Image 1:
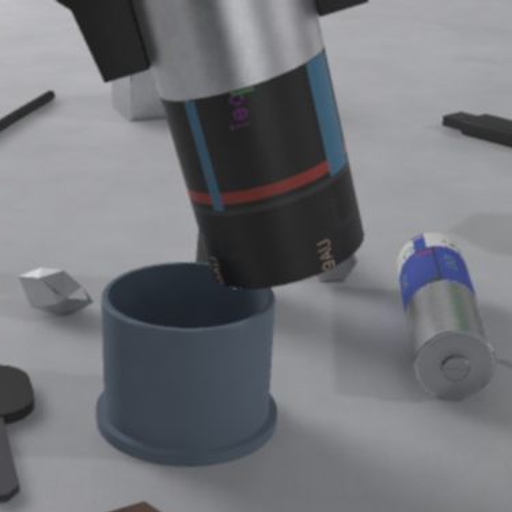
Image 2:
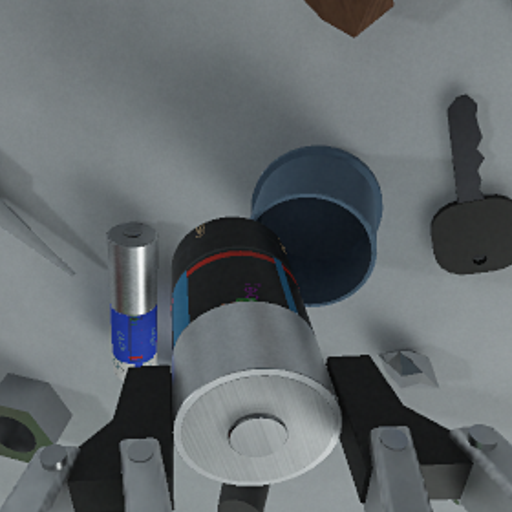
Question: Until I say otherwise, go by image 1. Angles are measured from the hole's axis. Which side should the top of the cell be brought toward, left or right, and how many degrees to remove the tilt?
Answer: Right, 17°
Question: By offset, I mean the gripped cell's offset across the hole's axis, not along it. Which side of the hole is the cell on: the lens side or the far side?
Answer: the far side
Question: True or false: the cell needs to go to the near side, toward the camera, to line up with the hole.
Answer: True
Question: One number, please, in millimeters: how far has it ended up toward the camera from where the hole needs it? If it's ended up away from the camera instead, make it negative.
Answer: -2.8 mm
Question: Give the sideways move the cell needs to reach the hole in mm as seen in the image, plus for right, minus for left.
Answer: -20.8 mm
